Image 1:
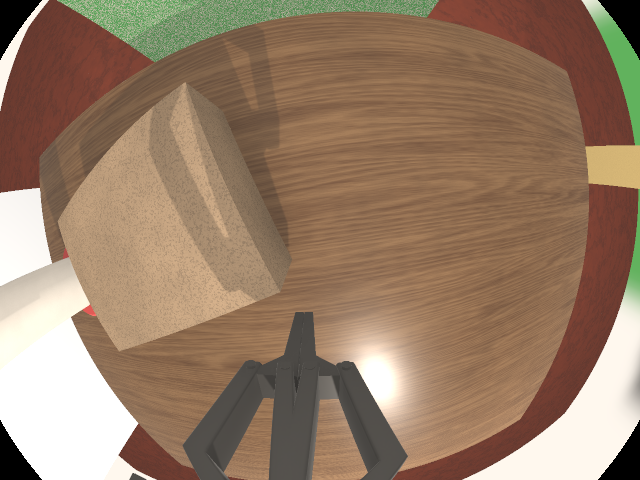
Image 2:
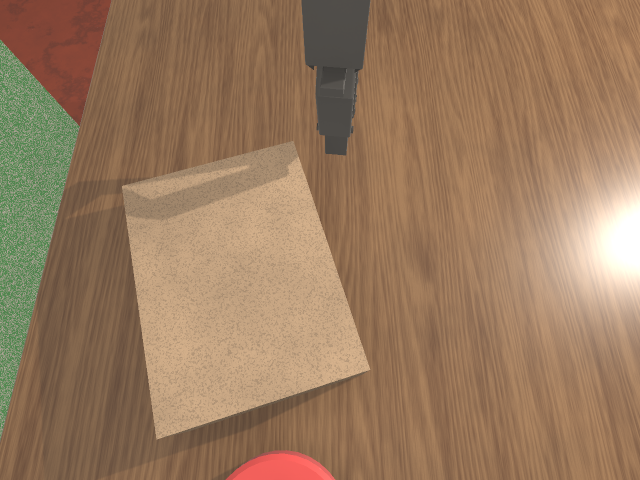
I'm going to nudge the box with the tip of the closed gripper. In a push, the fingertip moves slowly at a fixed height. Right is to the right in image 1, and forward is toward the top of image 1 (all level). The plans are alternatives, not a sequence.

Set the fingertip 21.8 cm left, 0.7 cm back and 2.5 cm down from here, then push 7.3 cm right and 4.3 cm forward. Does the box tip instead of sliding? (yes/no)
no

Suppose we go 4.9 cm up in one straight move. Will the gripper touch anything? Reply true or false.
false

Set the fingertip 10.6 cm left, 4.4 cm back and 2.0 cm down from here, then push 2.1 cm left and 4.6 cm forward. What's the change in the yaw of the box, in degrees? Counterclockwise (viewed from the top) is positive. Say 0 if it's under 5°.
-15

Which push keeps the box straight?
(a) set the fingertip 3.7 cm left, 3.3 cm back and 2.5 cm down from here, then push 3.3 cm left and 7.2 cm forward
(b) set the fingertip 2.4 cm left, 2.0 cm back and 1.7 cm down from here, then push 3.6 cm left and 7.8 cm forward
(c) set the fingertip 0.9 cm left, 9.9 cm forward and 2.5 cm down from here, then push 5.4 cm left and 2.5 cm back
(c)

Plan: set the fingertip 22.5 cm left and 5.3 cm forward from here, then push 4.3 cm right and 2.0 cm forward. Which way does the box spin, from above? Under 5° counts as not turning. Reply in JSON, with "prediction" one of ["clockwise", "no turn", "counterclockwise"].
{"prediction": "clockwise"}

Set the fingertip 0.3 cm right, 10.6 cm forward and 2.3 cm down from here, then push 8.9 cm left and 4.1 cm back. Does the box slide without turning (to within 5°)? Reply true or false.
true
